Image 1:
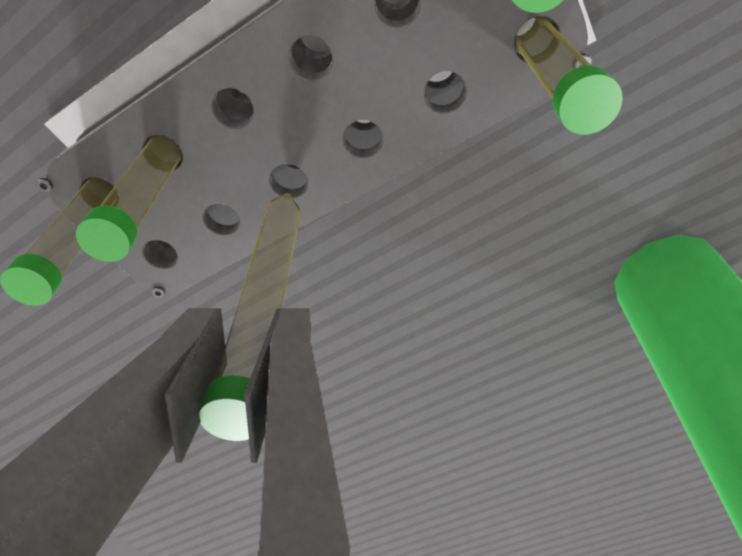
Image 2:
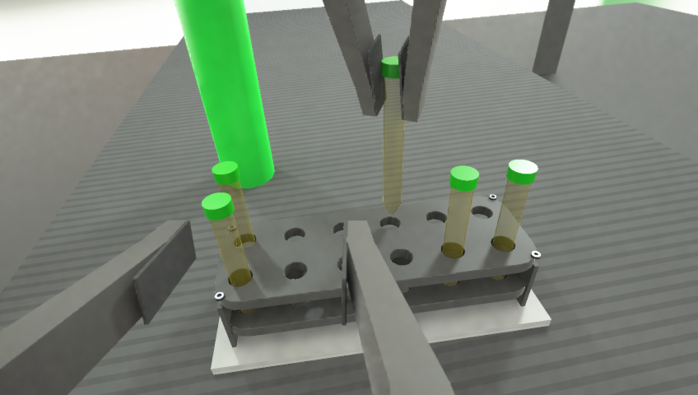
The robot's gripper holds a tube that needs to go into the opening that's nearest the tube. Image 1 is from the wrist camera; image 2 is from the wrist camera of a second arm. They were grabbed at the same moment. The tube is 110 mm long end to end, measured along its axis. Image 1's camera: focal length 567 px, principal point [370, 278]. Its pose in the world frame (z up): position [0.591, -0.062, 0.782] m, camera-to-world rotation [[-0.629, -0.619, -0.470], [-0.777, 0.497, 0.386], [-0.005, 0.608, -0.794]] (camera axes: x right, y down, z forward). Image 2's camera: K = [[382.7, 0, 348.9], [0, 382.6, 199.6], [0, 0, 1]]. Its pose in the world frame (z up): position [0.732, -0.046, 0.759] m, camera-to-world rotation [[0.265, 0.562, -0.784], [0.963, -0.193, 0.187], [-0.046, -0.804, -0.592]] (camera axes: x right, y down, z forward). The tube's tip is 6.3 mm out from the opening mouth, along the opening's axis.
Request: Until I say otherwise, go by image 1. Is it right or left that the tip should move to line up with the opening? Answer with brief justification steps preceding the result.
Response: Tip at [287, 196], opening at [288, 181]
Gap along the axis ≈ 6.3 mm
Pushed straight in, it lands at [289, 189]
Its miss has a component of 2.4 px right
Scale that way ≈ 2.51 px/mm
Offset = 2.4 / 2.51 = 1.0 mm
=> Left
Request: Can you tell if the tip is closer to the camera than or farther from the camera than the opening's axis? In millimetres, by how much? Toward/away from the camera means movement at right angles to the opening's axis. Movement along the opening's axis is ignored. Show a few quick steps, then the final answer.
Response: Image 1: tip at [287, 196], opening at [288, 181]
Image 2: tip at [391, 213], opening at [389, 223]
Let g be the gap along the axis, d the offset away from image 1's camera, and s the offset to the right in image 1
s ≈ 1.0 mm
In image 1 it looks 6.0 mm out along the axis: 0.48 g + 0.87 d = 6.0
In image 2 it looks 6.9 mm out along the axis: 0.77 g + 0.52 d + 0.37 s = 6.9
Solving: g = 6.1 mm, d = 3.5 mm
=> Farther, 3.5 mm
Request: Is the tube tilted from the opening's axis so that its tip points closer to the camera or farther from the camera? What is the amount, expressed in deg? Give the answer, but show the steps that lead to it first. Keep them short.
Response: If it were straight, the tube would be seen about 30° from end-on
It's seen about 30° from end-on
Its back end leans 30 - 30 = 0°
=> 0 degrees
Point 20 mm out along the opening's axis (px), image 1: [282, 206]
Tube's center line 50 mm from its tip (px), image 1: [268, 272]
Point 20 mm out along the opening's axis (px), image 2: [390, 201]
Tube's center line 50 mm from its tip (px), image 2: [393, 154]
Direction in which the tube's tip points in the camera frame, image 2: [0.05, 0.80, 0.59]
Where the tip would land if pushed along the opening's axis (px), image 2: [391, 220]
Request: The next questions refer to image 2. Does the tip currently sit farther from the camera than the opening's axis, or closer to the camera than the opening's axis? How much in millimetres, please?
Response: Farther, 3.3 mm
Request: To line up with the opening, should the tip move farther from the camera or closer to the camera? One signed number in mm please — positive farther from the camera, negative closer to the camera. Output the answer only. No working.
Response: -3.3
